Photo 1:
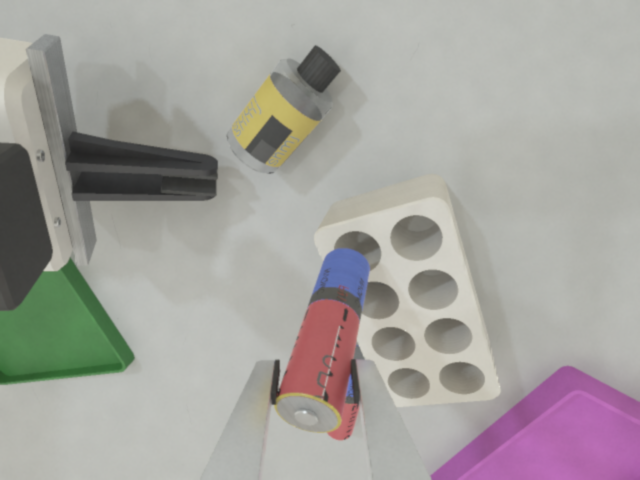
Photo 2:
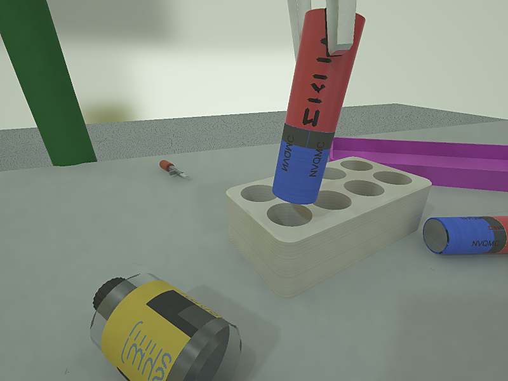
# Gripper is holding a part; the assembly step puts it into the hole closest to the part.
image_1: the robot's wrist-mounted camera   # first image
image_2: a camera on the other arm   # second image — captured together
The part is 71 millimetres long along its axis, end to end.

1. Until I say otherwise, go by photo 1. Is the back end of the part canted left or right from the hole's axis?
Right

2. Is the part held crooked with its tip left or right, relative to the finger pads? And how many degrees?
Right, 14°

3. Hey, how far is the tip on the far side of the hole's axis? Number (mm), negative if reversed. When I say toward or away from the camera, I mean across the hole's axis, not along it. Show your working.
Photo 1: tip at (346, 266), hole at (357, 252)
Photo 2: tip at (294, 194), hole at (289, 213)
Let g be the gap along the axis, d the offset away from photo 1's camera, and s the offset to the right in photo 1
s ≈ -2.7 mm
In photo 1 it looks 7.3 mm out along the axis: 0.5 g + 0.87 d + 0.01 s = 7.3
In photo 2 it looks 9.0 mm out along the axis: 0.86 g + 0.03 d + 0.51 s = 9.0
Solving: g = 12.0 mm, d = 1.5 mm
Final answer: 1.5

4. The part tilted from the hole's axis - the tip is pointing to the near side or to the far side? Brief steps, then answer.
If it were straight, the part would be seen about 32° from end-on
It's seen about 41° from end-on
Its back end leans 41 - 32 = 9° to the far side, so its tip points to the near side
Final answer: Near side
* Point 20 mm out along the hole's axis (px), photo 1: (350, 275)
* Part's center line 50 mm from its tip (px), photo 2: (320, 78)
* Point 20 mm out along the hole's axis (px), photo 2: (291, 176)
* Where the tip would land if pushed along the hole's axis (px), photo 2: (292, 216)
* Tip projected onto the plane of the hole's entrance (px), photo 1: (350, 253)

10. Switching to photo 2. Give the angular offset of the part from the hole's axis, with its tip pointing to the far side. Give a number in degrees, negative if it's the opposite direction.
-3
